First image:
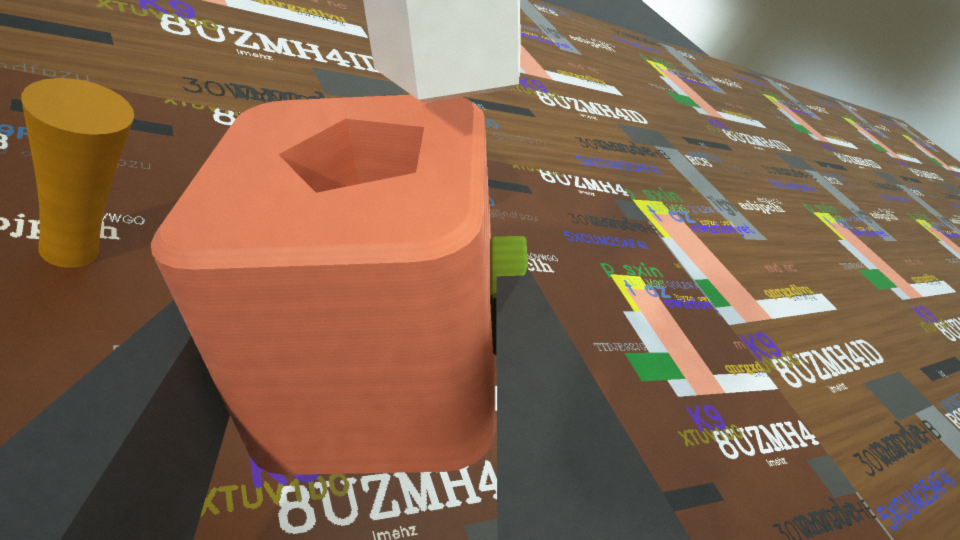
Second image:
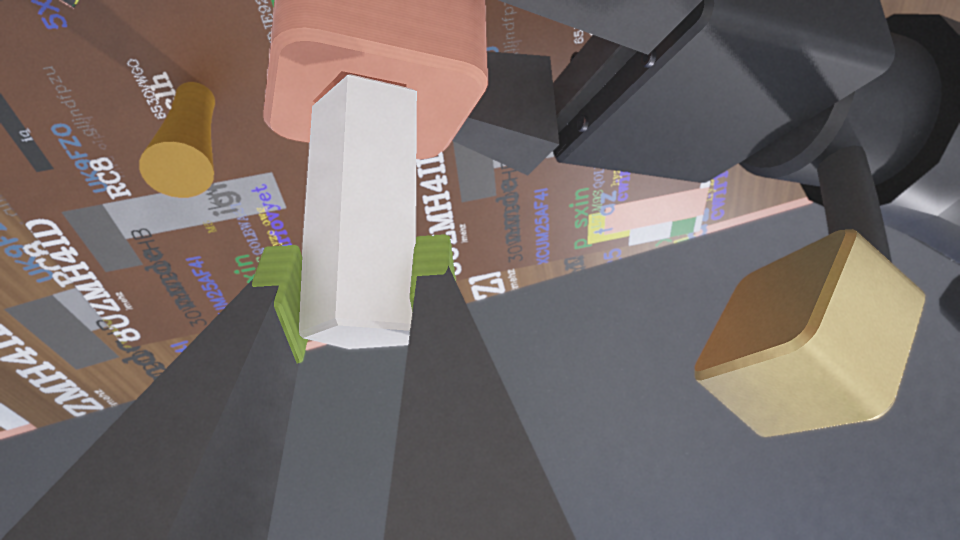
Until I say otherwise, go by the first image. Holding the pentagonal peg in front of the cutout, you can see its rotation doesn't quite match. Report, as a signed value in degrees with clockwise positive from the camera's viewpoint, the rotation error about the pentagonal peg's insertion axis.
+3 degrees
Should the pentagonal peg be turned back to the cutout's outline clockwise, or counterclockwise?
counterclockwise
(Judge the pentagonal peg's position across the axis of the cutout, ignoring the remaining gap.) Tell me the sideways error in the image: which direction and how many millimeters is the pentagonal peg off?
Right, 16 mm
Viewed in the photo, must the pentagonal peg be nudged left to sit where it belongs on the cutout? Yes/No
Yes
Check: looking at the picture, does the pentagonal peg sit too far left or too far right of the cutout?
Too far right
